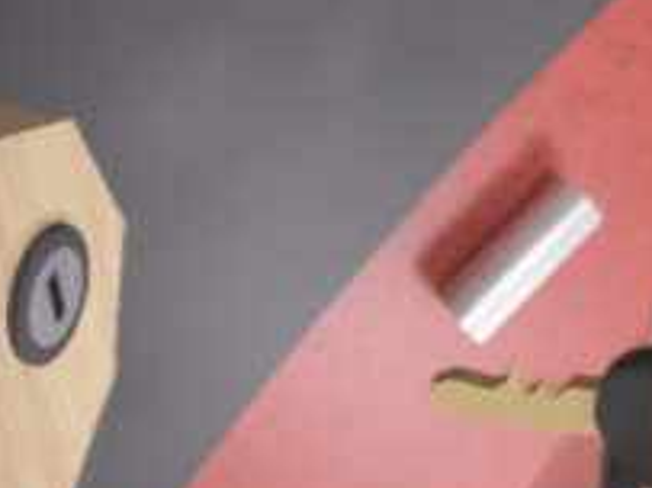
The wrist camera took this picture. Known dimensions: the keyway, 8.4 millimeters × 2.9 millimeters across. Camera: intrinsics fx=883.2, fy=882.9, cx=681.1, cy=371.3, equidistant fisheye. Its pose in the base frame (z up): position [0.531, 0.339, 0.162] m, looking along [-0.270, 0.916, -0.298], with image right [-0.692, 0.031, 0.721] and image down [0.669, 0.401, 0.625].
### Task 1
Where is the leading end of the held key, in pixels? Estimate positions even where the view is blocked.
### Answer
(434, 386)

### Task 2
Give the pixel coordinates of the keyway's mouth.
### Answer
(56, 297)

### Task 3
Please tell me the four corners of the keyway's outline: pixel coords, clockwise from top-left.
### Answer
(56, 267), (65, 312), (56, 325), (46, 281)

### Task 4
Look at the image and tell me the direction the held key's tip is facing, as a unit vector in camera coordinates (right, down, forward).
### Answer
[-0.98, -0.11, 0.14]

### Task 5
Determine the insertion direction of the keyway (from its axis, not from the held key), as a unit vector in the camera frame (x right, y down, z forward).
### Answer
[-0.95, -0.25, -0.18]

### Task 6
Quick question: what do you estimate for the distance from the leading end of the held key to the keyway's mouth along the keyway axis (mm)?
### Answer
56 mm

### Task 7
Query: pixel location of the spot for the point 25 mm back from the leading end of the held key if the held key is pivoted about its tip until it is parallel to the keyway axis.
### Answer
(617, 434)

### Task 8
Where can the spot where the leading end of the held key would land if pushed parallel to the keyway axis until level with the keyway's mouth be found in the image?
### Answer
(64, 282)

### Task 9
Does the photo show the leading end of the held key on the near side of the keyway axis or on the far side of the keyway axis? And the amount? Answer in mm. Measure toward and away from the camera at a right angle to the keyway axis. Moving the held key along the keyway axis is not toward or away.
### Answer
far side, 1 mm

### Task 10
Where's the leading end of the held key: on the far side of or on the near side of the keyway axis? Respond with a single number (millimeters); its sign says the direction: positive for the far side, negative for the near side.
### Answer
1

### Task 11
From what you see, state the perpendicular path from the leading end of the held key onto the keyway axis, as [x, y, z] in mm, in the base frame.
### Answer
[2.0, -0.6, 1.6]

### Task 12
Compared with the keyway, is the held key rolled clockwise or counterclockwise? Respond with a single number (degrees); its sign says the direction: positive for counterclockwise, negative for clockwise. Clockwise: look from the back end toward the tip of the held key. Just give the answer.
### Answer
0

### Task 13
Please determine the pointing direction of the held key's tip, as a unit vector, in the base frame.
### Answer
[0.57, 0.06, -0.82]

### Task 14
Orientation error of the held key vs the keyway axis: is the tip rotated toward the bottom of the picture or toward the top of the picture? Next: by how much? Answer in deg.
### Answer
down, 7 degrees

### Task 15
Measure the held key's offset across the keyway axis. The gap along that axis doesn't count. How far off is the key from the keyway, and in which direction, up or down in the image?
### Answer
2 mm up

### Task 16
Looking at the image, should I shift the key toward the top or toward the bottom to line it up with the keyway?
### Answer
Shift it toward the bottom of the image.

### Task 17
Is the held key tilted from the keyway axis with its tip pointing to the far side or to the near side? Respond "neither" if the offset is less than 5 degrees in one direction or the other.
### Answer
far side

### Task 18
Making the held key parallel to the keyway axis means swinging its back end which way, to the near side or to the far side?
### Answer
far side
